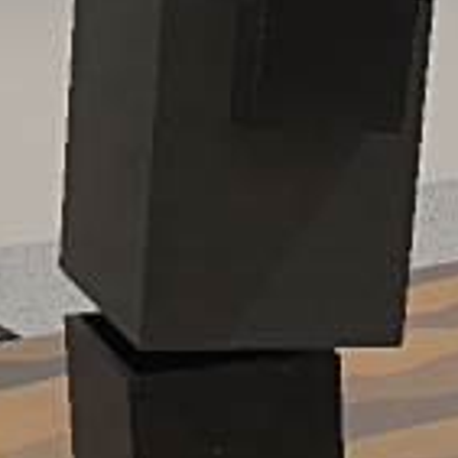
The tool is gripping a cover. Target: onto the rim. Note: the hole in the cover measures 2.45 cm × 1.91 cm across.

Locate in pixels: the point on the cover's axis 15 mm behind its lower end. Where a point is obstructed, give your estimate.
(231, 141)
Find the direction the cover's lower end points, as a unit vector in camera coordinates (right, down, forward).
[-0.07, 0.99, 0.15]
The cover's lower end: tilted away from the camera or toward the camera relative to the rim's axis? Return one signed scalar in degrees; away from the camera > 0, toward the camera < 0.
-0.6
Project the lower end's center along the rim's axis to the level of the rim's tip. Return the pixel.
(220, 331)
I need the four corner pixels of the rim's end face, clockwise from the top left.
(63, 314), (248, 292), (340, 354), (127, 382)
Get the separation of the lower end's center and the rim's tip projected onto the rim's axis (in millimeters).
2 mm
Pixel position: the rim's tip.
(193, 333)
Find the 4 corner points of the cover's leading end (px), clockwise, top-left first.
(58, 271), (283, 270), (402, 348), (138, 352)
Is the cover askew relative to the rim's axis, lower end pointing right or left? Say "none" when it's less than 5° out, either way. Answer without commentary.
left
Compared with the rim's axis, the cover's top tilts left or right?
right
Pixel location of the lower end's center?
(219, 307)
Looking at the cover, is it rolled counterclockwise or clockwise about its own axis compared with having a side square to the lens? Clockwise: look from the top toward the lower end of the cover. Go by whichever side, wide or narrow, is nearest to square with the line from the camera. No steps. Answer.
counterclockwise
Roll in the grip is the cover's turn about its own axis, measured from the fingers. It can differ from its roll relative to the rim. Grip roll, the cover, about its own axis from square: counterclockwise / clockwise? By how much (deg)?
counterclockwise, 0.6°
